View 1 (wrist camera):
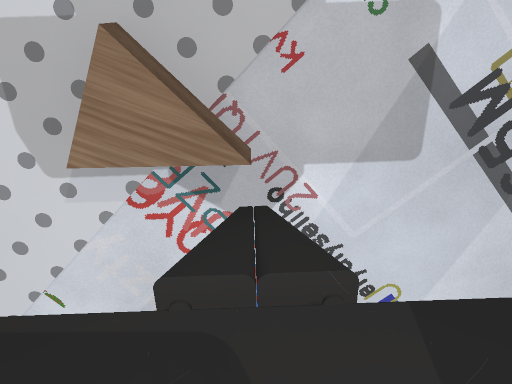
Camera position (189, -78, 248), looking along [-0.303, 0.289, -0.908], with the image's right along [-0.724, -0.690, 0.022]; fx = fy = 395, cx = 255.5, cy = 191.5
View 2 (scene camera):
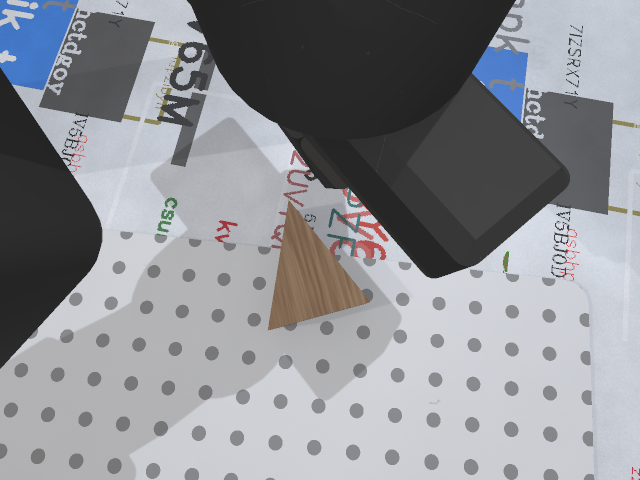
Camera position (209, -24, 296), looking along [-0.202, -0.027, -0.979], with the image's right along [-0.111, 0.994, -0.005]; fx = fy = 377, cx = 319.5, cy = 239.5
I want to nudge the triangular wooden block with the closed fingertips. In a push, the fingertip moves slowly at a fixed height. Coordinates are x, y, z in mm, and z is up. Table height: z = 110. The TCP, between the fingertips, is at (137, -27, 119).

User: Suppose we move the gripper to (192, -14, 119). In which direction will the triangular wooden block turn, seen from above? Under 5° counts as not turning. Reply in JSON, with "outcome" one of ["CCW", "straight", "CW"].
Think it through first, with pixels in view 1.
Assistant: The push goes from (254, 226) to (109, 152).
In view 1, it goes mostly left.
The center of mass is at (147, 117).
The push's line passes below the center of mass.
Pushing left, below the center of mass, turns it clockwise.
Answer: {"outcome": "CW"}
